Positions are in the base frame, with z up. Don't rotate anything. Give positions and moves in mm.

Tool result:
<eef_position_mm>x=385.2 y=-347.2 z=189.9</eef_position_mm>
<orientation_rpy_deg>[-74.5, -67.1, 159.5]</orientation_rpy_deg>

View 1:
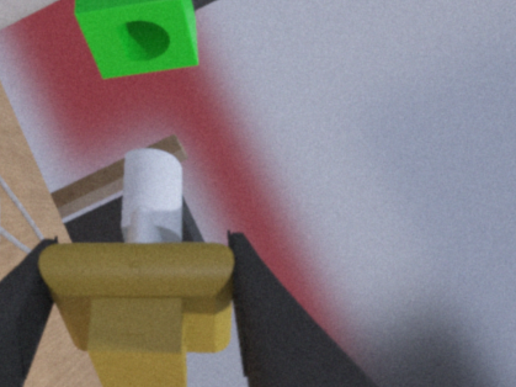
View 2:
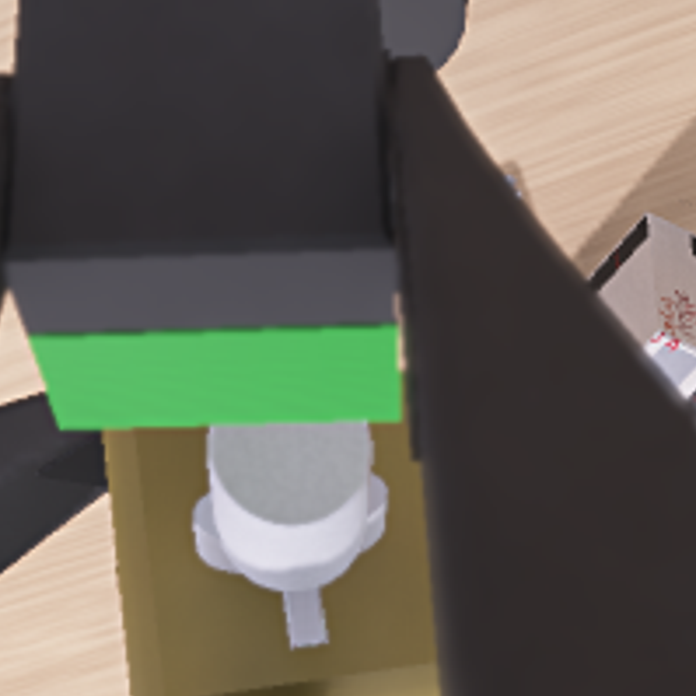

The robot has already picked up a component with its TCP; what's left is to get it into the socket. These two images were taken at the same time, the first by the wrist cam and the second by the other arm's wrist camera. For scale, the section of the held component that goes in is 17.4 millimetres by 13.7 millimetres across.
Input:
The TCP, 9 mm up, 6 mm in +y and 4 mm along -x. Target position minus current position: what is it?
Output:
x=-4.0 y=6.0 z=9.0
